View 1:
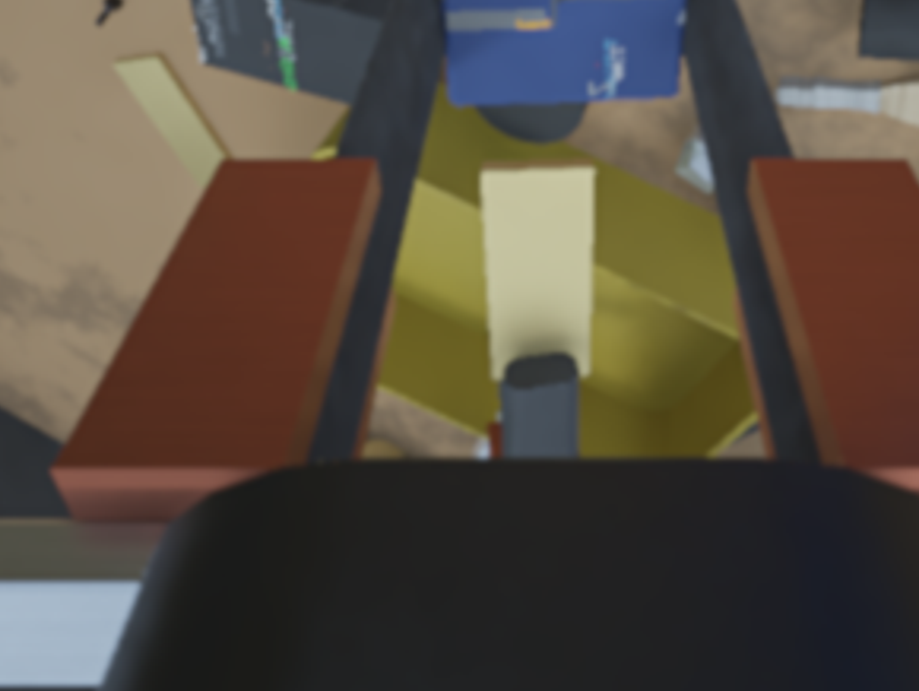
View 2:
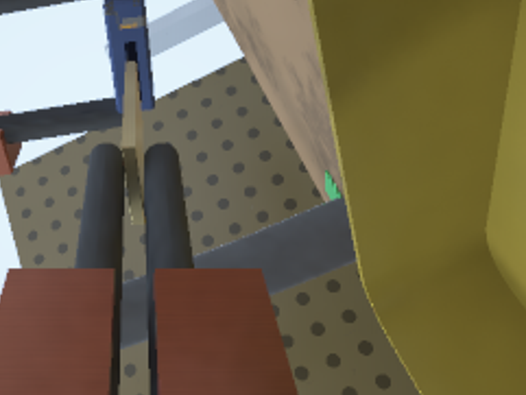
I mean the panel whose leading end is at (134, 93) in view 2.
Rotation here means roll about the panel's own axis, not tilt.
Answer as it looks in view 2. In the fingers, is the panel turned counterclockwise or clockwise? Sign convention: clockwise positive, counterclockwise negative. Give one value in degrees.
-6

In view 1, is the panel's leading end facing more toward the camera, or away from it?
Toward

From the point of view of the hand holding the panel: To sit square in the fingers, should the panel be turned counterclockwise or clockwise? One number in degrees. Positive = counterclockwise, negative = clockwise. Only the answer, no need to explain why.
-6

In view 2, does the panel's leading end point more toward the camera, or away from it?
Away
